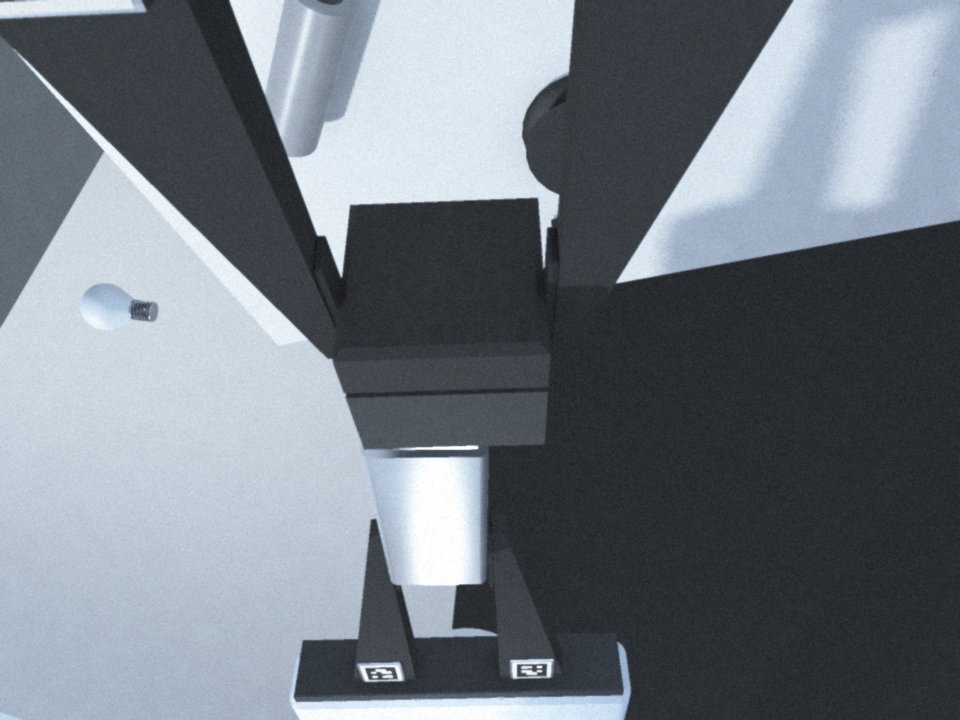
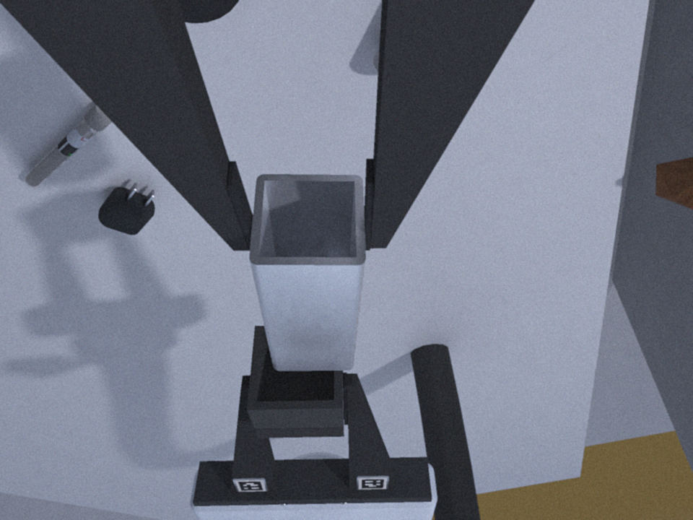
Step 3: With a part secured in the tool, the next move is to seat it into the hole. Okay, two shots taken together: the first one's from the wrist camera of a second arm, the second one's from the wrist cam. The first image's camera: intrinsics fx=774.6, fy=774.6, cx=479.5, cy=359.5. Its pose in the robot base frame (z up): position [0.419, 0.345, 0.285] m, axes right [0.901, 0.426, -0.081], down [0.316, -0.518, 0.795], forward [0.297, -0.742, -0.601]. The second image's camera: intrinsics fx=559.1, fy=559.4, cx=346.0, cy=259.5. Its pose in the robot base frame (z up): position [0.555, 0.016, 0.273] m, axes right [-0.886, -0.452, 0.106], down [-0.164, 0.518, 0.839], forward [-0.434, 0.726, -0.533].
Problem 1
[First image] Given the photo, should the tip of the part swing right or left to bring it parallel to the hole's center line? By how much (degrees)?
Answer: Left, 3°
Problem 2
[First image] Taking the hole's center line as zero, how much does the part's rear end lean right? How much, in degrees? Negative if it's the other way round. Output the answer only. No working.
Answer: -3
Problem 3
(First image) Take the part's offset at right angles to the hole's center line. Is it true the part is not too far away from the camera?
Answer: No
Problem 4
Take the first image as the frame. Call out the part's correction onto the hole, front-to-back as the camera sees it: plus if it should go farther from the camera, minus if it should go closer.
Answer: -4.7 mm
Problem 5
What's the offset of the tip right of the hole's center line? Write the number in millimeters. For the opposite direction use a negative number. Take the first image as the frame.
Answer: -7.6
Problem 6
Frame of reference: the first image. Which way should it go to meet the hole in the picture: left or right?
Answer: Right
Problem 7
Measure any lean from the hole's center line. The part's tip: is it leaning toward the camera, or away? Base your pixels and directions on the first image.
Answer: away
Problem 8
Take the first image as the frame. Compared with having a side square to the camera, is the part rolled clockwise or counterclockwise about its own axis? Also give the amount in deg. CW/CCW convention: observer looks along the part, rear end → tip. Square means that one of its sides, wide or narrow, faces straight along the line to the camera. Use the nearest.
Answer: Counterclockwise, 6°
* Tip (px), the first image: (426, 405)
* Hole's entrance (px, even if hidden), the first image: (454, 371)
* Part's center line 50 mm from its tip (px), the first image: (435, 501)
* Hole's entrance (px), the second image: (296, 365)
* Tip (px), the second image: (314, 333)
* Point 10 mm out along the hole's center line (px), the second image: (294, 354)
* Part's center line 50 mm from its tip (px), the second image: (311, 266)
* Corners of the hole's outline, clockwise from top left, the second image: (262, 332), (334, 331), (334, 400), (256, 401)
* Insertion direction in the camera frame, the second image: [0.01, 0.59, 0.81]
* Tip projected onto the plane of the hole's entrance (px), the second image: (316, 357)
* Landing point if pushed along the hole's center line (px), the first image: (417, 359)
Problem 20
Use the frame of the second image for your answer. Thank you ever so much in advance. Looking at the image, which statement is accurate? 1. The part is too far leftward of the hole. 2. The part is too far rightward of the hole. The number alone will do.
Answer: 2
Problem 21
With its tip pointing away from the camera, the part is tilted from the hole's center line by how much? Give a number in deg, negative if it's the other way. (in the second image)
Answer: 5
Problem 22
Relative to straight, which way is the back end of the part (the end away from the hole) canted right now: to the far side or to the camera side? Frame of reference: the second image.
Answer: Camera side
